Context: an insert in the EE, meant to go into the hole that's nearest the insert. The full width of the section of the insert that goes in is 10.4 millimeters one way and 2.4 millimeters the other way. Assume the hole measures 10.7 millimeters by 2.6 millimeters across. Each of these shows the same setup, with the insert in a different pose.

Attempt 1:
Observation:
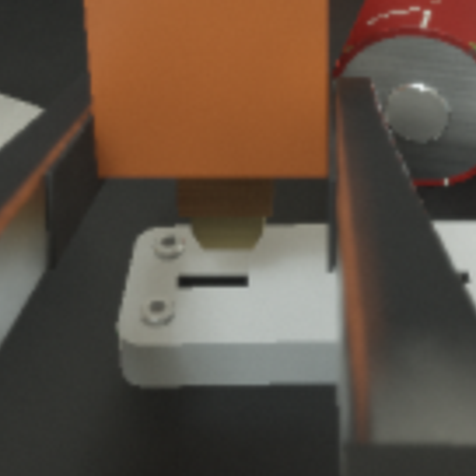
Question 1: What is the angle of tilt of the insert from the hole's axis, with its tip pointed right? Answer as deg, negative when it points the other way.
0

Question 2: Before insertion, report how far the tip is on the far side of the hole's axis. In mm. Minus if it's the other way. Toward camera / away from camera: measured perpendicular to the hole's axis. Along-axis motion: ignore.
-2.1
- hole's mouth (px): (212, 281)

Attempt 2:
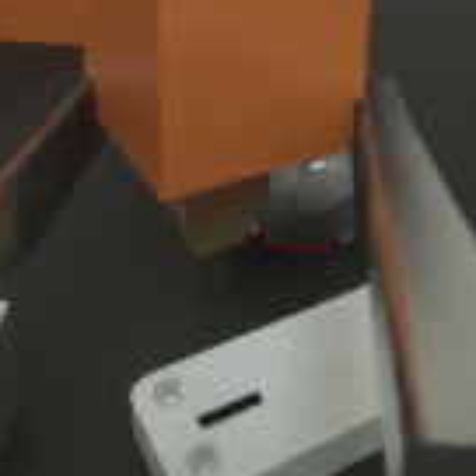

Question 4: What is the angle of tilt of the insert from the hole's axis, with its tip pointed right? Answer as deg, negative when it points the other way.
-2

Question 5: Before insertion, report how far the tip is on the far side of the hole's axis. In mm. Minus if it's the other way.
2.5
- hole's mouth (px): (230, 409)

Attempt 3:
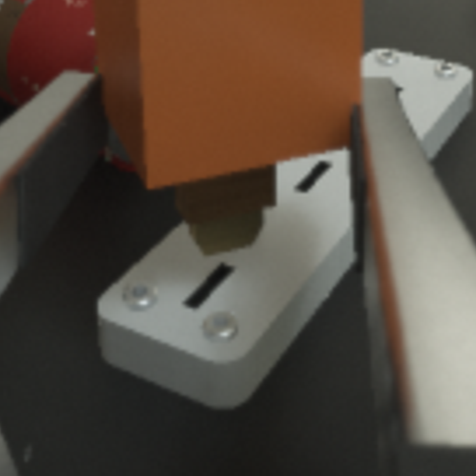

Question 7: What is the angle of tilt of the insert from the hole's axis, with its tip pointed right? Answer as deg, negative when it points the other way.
0

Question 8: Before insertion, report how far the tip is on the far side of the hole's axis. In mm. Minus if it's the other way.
-2.0
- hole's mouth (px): (209, 285)

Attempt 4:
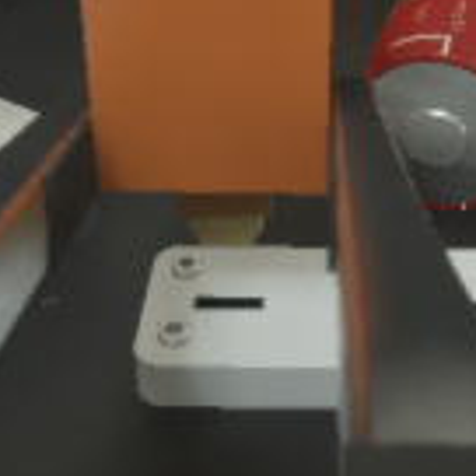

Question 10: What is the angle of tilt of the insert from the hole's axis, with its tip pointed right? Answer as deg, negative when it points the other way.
0

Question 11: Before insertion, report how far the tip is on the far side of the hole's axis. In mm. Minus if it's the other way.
0.0
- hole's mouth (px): (229, 303)

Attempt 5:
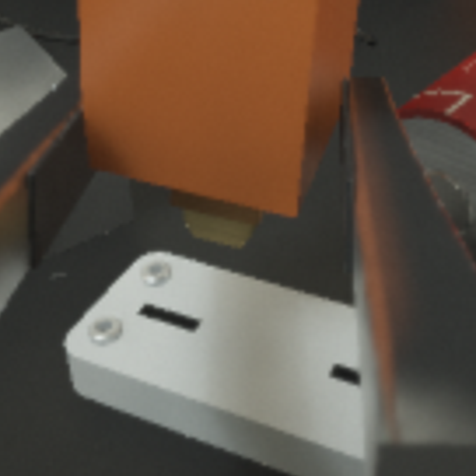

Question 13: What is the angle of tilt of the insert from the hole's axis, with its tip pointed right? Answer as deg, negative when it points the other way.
-7

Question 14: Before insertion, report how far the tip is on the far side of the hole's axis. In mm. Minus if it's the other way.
-4.0
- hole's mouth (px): (169, 317)

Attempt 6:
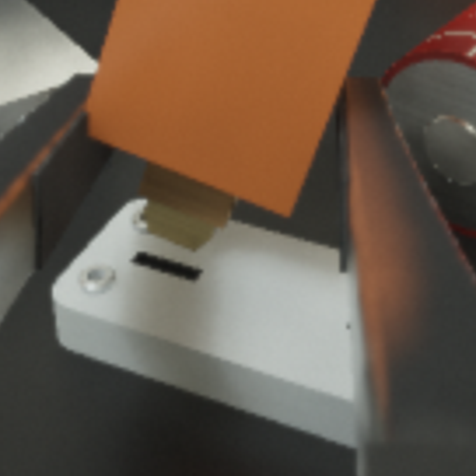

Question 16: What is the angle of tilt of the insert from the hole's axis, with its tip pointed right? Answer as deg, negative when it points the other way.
-19

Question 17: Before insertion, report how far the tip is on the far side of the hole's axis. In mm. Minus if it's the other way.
2.1
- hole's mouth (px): (166, 266)

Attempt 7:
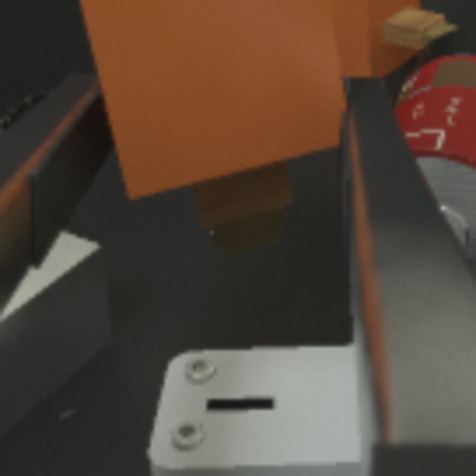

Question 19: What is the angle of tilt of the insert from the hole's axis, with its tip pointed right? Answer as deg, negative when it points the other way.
6

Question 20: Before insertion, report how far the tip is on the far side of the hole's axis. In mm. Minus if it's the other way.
-2.9
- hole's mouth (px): (240, 404)

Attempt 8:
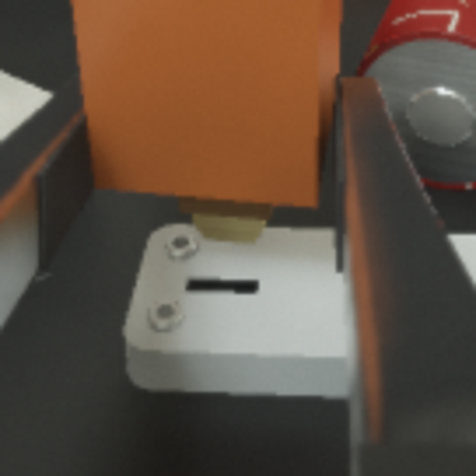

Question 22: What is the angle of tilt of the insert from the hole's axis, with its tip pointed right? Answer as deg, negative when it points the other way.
0

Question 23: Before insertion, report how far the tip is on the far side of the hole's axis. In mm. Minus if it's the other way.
3.1
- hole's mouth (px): (222, 285)
